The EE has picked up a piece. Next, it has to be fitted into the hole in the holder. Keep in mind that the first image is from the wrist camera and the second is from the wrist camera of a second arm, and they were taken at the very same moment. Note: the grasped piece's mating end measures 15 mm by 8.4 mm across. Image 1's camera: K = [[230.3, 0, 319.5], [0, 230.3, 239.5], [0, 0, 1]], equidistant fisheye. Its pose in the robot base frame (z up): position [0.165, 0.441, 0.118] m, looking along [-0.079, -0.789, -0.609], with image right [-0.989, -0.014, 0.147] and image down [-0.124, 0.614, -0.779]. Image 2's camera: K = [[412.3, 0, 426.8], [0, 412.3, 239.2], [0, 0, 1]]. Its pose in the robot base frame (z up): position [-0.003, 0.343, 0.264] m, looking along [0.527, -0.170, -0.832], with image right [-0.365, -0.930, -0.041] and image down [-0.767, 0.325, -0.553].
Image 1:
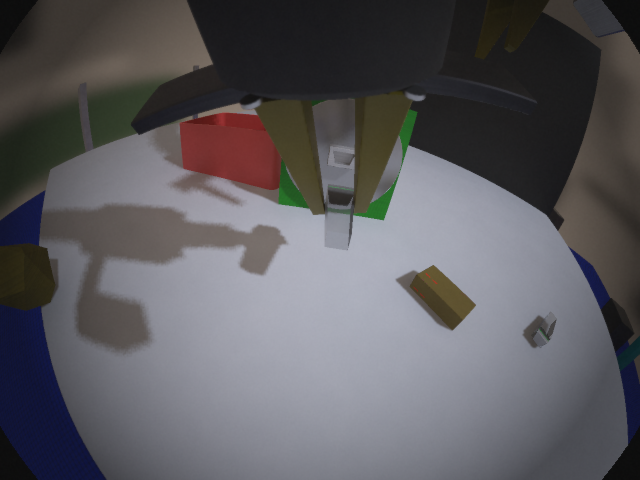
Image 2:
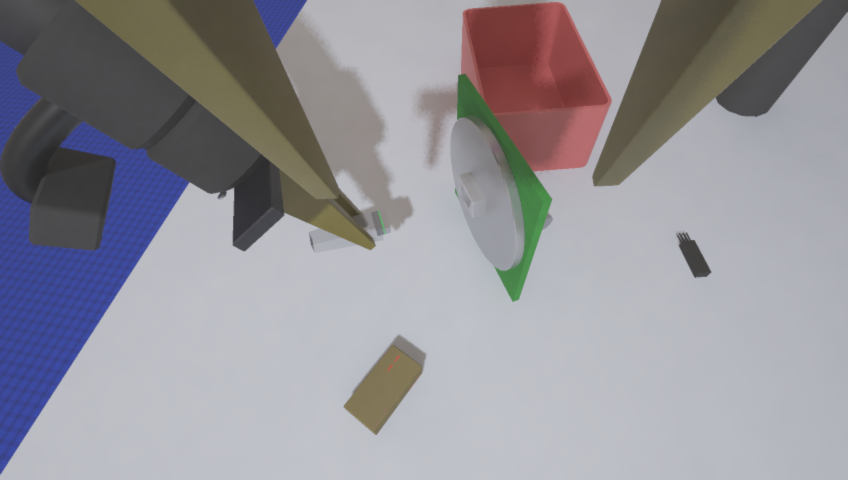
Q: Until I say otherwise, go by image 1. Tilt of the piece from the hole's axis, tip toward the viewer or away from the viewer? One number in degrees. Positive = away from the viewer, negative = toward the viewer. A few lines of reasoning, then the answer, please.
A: If it were straight, the piece would be seen about 26° from end-on
It's seen about 25° from end-on
Its rear end leans 26 - 25 = 1° toward the viewer, so its tip points away from the viewer
Answer: 1
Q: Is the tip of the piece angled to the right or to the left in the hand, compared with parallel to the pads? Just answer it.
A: right
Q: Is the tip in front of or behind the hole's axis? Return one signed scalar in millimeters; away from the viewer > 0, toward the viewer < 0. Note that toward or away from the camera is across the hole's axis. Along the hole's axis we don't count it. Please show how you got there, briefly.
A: Image 1: tip at [339, 191], hole at [343, 158]
Image 2: tip at [388, 222], hole at [465, 196]
Let g be the gap along the axis, d the offset away from image 1's camera, and s the offset to the right in image 1
s ≈ -4.9 mm
In image 1 it looks 19.1 mm out along the axis: 0.3 g + 0.95 d + 0.04 s = 19.1
In image 2 it looks 49.3 mm out along the axis: 0.96 g + 0.16 d - 0.22 s = 49.3
Solving: g = 49.4 mm, d = 4.7 mm
Answer: 4.7
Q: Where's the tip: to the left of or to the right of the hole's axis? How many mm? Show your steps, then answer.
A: Tip at [339, 191], hole at [343, 158]
Gap along the axis ≈ 49.3 mm
Pushed straight in, it lands at [337, 164]
Its miss has a component of 6.4 px to the left
Scale that way ≈ 1.3 px/mm
Offset = 6.4 / 1.3 = 4.9 mm
Answer: 4.9 mm left
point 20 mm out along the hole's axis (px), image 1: [344, 167]
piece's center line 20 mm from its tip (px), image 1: [339, 208]
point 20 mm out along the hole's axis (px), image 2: [434, 206]
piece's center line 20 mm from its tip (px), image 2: [356, 230]
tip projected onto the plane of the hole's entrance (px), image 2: [462, 198]
